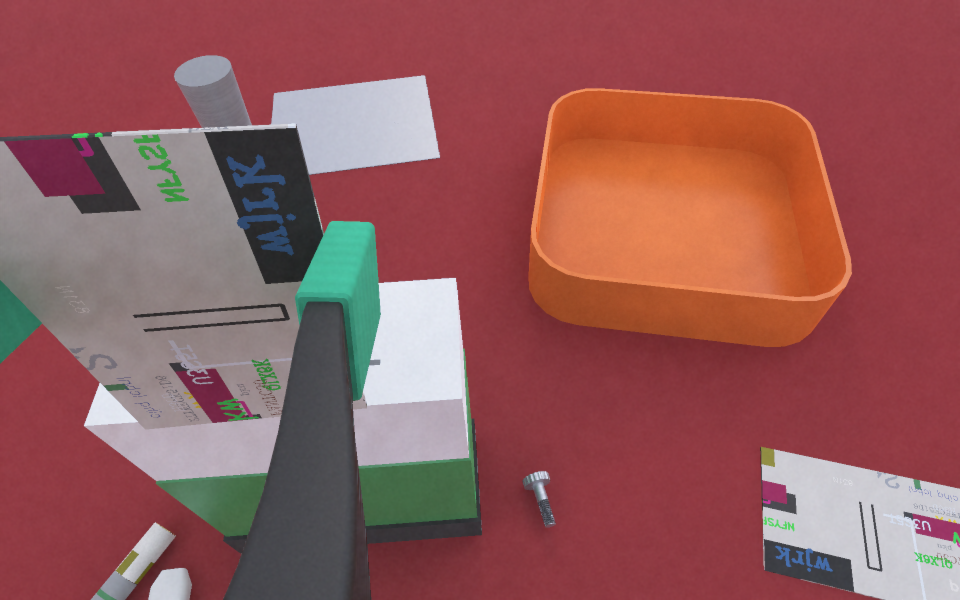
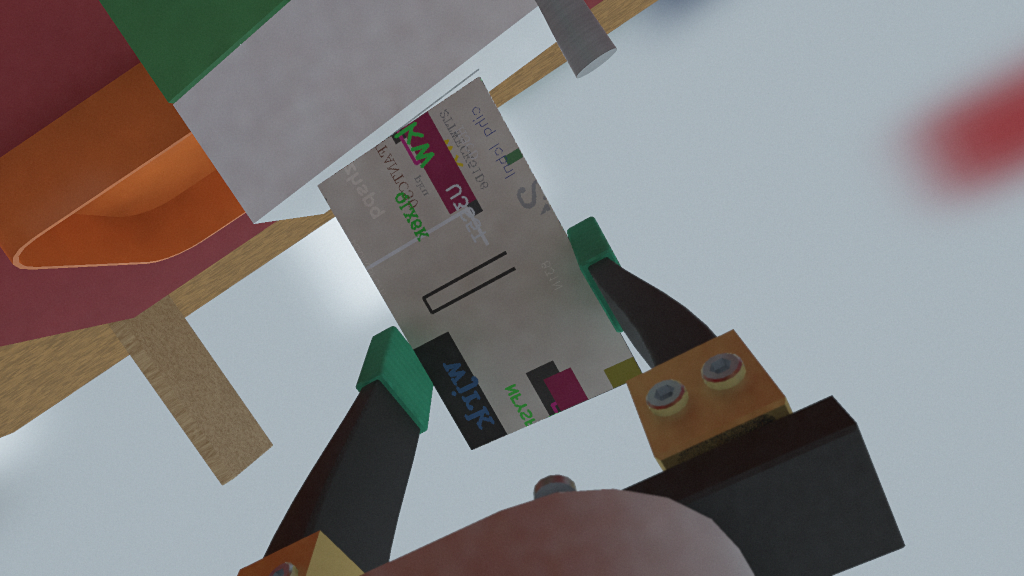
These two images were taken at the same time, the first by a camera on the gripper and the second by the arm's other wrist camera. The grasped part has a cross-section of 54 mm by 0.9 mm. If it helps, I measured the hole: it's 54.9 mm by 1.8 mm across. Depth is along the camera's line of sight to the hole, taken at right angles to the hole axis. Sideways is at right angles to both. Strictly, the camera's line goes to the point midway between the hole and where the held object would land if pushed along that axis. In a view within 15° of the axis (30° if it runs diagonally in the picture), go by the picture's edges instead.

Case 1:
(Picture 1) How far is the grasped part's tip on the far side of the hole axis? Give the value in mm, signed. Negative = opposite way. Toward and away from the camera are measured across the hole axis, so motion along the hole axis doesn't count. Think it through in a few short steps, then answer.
Picture 1: tip at (258, 417), hole at (280, 369)
Picture 2: tip at (394, 133), hole at (402, 127)
Let g be the gap along the axis, d the offset away from picture 1's camera, and s the offset to the right in picture 1
s ≈ -11.0 mm
In picture 1 it looks -7.9 mm out along the axis: 0.59 g + 0.81 d + 0.04 s = -7.9
In picture 2 it looks 0.3 mm out along the axis: 0.97 g + 0.16 d + 0.2 s = 0.3
Solving: g = 4.7 mm, d = -12.6 mm
Final answer: -12.6

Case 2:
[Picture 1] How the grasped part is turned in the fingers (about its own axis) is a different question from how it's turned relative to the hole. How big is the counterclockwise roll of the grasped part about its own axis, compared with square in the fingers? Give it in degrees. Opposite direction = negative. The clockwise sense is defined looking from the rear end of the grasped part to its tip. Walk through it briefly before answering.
Across its tip, its midline runs from (152, 427) to (361, 407)
Square in the fingers, that would run from (155, 415) to (360, 419)
So it's rolled about 8° counterclockwise
Final answer: 8

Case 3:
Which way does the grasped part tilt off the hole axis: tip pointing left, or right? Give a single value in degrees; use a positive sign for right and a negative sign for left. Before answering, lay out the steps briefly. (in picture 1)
Tip at (258, 417)
50 mm back along its center line: (187, 296)
If it were straight, that would be at (168, 296)
The difference has a component of 16.0 px right
At about 5.93 px/mm, that's 16.0 / 5.93 = 2.7 mm
Its rear end leans asin(2.7 / 50) = 3° that way, so its tip points left
Final answer: -3

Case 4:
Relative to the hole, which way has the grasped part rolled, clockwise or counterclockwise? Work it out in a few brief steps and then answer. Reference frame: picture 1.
Across its tip, its midline runs from (152, 427) to (361, 407)
Matched to the hole, that would run from (153, 421) to (361, 413)
So it's rolled about 4° counterclockwise
Final answer: counterclockwise
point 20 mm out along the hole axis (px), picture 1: (256, 328)
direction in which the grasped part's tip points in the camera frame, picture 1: [-0.04, 0.61, 0.80]
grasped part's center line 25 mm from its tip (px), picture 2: (442, 218)
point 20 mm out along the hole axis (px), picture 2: (440, 185)
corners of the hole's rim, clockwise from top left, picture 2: (331, 179), (476, 69), (478, 70), (334, 179)
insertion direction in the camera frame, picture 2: [-0.54, -0.84, -0.06]
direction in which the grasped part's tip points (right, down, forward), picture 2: [-0.49, -0.87, -0.08]
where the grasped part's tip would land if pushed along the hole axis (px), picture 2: (384, 118)
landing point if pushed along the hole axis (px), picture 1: (264, 425)

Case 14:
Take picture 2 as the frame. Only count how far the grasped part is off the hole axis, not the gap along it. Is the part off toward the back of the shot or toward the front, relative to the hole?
Toward the front

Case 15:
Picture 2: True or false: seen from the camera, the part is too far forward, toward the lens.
True
